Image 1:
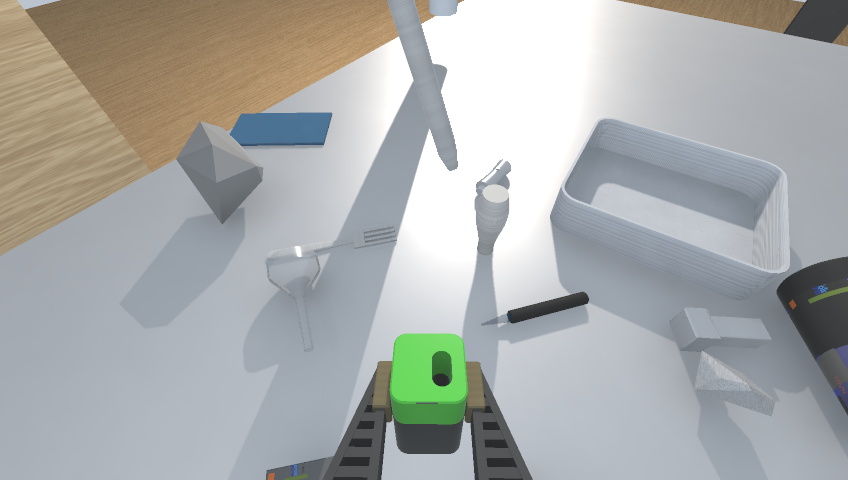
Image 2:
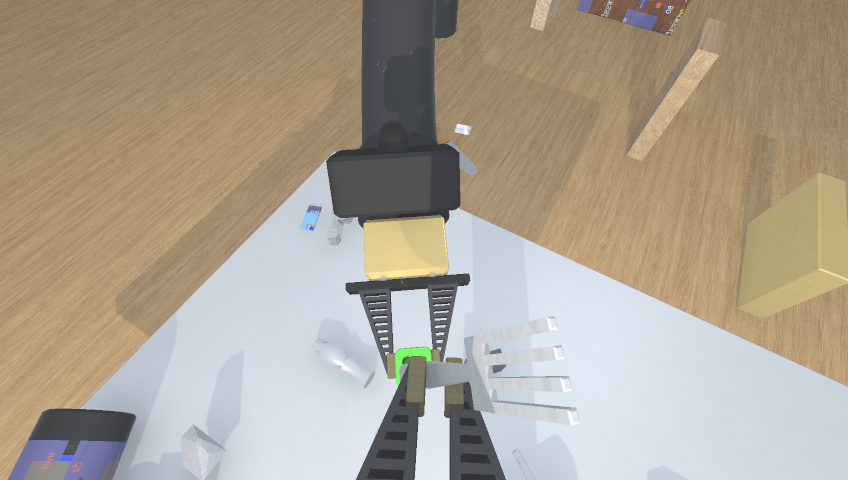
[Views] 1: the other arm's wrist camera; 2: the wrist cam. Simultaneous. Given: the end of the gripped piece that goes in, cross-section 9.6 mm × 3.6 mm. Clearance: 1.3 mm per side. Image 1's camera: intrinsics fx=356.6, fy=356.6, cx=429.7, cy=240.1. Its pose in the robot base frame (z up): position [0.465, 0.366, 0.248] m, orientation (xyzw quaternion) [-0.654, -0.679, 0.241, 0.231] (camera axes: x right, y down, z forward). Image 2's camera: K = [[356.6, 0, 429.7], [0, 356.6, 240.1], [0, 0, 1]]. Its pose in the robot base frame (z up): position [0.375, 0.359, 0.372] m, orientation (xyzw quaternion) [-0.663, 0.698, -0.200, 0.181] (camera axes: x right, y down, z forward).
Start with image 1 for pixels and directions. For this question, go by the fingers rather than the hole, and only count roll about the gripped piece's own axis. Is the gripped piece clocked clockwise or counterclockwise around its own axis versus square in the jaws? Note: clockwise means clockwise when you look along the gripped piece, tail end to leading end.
counterclockwise
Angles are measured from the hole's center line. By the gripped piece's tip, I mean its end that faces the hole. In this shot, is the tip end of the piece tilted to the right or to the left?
It's tilted to the right.
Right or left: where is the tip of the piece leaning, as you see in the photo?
right
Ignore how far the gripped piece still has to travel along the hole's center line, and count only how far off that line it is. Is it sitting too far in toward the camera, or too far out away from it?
Too far out away from it
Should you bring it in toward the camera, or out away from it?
In toward the camera
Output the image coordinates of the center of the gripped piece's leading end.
(452, 163)
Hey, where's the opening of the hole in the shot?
(441, 367)
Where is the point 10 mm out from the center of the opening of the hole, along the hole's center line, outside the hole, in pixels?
(442, 349)
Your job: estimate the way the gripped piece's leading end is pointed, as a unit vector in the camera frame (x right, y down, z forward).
[0.31, 0.73, 0.61]
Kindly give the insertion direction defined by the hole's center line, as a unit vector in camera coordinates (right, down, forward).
[-0.01, 0.77, 0.64]
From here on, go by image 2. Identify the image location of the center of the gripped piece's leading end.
(401, 375)
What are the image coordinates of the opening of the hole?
(407, 366)
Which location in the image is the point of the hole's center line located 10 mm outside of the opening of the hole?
(406, 365)
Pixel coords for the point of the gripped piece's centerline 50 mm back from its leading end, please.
(441, 373)
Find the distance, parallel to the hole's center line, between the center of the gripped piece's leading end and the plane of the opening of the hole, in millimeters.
68 mm
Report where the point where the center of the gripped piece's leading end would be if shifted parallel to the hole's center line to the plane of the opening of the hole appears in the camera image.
(407, 374)
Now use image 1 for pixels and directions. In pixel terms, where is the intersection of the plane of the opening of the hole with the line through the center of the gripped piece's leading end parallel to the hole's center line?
(442, 353)
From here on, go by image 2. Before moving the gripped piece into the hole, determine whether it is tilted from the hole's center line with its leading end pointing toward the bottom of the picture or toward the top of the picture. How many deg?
down, 1 degree
